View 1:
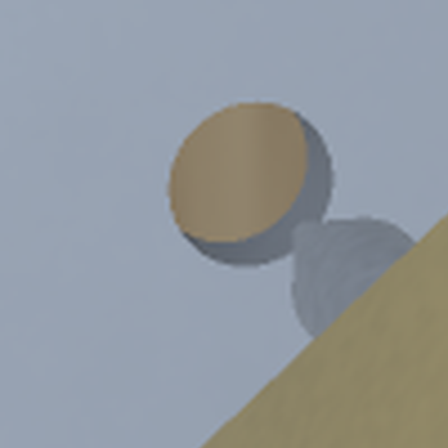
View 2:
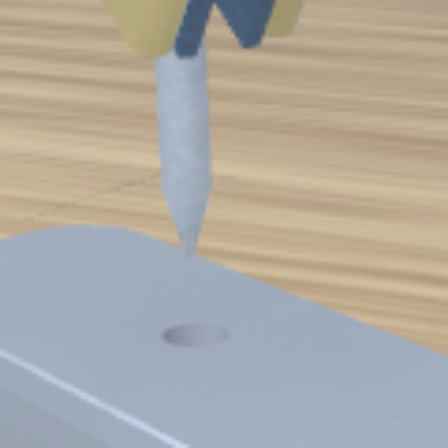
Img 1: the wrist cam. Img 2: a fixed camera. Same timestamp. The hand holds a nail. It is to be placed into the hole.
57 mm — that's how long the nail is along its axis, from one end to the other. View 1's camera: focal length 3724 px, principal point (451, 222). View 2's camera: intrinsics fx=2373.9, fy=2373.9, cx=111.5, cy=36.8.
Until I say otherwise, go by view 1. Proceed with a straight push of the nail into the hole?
Yes. It's lined up and straight, so slide it straight in.
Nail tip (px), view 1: (303, 232)
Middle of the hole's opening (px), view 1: (251, 184)
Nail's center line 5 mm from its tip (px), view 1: (340, 267)
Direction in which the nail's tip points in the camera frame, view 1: [-0.30, -0.25, 0.92]
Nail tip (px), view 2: (189, 257)
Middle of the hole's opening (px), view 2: (195, 335)
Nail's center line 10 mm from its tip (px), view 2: (185, 157)
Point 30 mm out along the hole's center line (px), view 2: (184, 34)
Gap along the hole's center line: 8.0 mm
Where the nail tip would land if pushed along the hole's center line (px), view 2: (192, 335)
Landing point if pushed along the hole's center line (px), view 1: (247, 179)
